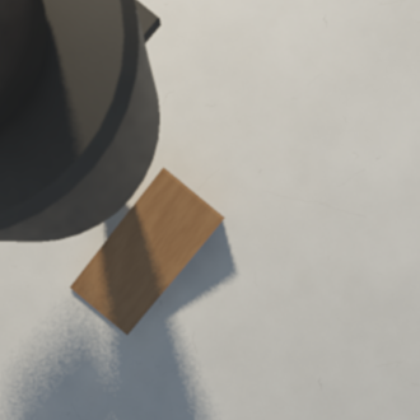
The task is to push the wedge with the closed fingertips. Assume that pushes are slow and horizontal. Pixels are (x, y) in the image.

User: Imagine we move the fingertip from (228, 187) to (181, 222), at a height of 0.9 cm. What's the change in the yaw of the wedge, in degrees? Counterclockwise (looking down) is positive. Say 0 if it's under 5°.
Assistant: 0
